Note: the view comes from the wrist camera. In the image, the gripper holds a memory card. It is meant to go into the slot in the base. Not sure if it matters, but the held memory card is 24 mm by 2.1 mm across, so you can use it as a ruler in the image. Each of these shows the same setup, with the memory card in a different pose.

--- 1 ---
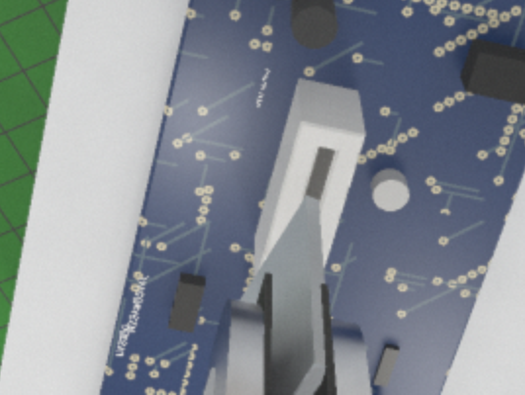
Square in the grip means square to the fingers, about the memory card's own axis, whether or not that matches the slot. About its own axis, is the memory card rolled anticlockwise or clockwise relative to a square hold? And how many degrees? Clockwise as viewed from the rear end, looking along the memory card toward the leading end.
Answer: Clockwise, 14°
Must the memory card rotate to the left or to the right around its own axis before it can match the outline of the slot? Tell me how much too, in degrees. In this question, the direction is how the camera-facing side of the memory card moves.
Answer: Left, 14°
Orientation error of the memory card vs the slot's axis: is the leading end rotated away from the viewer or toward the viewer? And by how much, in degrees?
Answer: 0°
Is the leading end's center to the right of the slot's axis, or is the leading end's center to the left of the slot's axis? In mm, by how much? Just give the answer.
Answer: Left, 5.2 mm

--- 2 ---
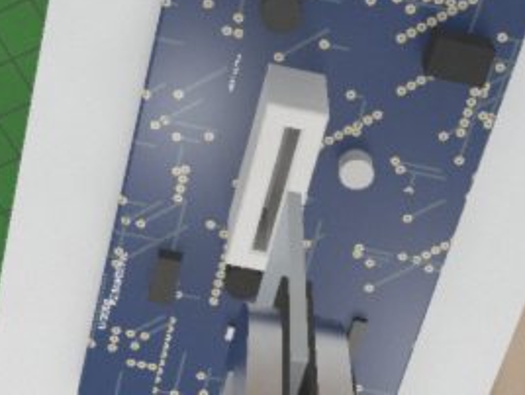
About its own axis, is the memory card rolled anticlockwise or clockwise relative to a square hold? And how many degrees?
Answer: 0°
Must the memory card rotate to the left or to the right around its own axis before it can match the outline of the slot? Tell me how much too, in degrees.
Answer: 0°
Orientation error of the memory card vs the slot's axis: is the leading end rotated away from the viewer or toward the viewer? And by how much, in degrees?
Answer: 0°
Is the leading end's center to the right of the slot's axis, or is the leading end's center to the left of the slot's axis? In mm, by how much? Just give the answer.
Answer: 0.0 mm

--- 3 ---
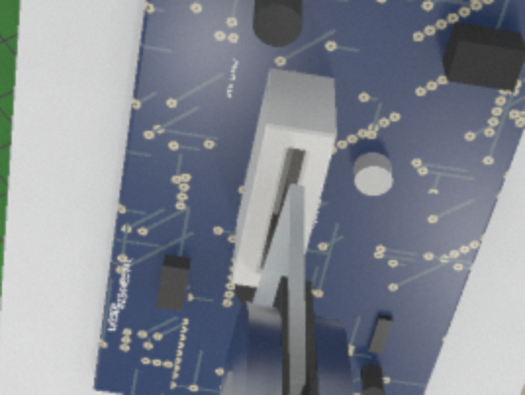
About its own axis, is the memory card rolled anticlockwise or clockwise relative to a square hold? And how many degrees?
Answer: 0°
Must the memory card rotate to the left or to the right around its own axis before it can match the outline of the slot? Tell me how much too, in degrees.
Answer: Left, 3°
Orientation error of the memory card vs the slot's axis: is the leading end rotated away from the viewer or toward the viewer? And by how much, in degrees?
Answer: 0°
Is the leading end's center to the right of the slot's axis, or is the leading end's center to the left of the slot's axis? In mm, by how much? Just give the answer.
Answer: Left, 0.4 mm

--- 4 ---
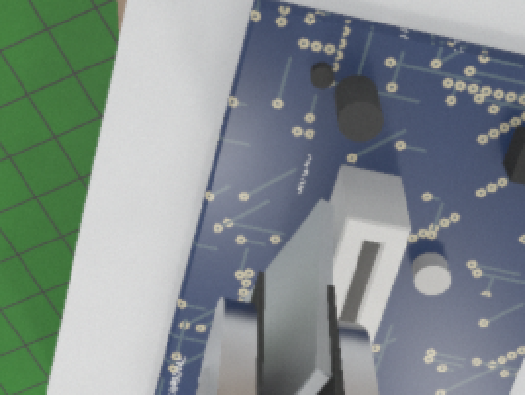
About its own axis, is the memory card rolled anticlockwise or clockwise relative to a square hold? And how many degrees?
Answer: Clockwise, 19°
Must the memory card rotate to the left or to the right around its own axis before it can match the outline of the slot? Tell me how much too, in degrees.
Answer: Left, 19°
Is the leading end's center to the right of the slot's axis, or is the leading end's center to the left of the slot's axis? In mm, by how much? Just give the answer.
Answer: Left, 9.9 mm

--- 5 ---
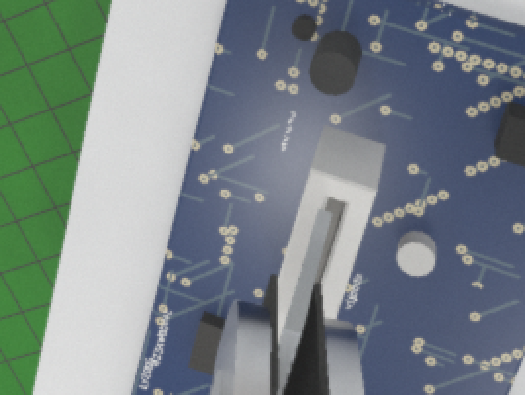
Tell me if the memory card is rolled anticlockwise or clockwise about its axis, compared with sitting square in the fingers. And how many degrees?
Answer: Clockwise, 2°
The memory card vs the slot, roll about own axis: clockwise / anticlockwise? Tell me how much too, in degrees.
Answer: 0°
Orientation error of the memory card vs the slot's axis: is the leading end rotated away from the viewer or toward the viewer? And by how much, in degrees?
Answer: Away, 8°
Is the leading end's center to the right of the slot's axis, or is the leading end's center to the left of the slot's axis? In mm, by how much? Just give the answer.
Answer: Left, 1.2 mm

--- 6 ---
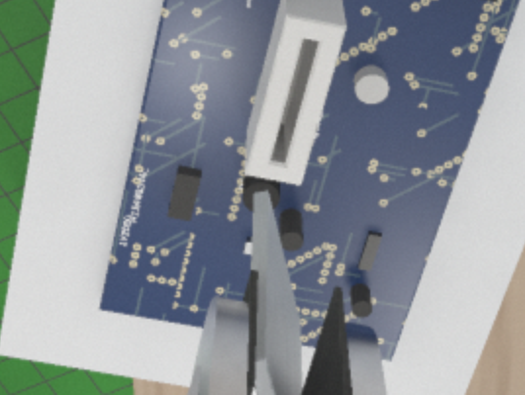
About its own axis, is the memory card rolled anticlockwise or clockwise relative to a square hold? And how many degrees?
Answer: Anticlockwise, 25°
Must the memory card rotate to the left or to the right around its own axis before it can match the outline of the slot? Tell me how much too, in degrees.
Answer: Right, 25°
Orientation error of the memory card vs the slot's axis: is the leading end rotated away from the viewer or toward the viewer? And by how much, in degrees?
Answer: Away, 2°
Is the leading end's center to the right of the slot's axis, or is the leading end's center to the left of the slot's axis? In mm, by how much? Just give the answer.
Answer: Left, 3.2 mm

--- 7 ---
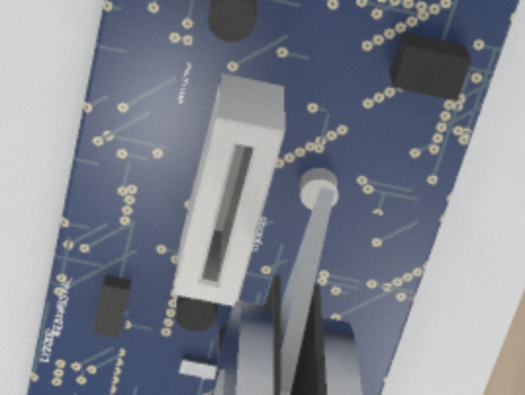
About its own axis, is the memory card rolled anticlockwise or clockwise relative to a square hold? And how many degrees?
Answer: Anticlockwise, 1°
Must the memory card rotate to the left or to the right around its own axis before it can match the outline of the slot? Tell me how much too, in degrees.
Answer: 0°
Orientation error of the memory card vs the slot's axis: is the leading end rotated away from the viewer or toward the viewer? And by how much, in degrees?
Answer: Toward, 10°
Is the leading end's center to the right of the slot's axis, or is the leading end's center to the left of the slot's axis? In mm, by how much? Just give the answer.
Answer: Right, 12.2 mm
